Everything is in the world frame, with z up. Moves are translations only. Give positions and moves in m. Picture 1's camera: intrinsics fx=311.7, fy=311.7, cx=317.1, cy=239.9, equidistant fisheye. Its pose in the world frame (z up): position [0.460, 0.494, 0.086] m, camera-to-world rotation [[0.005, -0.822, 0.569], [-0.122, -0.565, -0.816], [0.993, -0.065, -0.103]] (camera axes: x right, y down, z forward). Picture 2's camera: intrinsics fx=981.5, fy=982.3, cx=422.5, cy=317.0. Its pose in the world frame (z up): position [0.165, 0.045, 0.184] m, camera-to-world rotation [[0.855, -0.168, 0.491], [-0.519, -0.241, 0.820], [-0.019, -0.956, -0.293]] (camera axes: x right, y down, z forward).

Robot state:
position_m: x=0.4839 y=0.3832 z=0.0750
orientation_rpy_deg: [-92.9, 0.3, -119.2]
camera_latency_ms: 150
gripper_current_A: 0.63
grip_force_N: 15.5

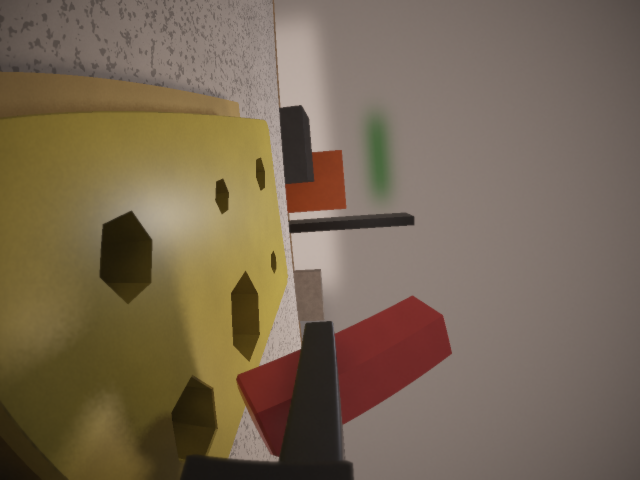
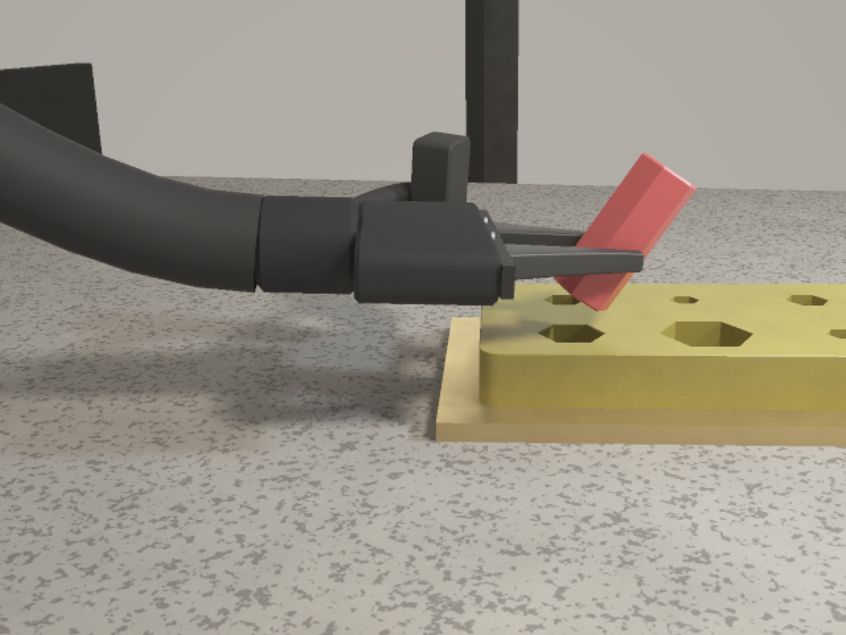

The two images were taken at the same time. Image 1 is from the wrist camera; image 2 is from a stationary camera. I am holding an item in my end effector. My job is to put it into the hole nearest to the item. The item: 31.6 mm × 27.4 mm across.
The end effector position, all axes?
x=0.4839 y=0.3832 z=0.0750
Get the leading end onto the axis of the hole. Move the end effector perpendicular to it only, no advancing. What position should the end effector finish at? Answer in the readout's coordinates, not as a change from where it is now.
x=0.4807 y=0.3843 z=0.0750
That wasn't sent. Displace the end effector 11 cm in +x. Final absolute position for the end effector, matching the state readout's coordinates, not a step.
x=0.5939 y=0.3832 z=0.0750
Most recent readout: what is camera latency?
150 ms
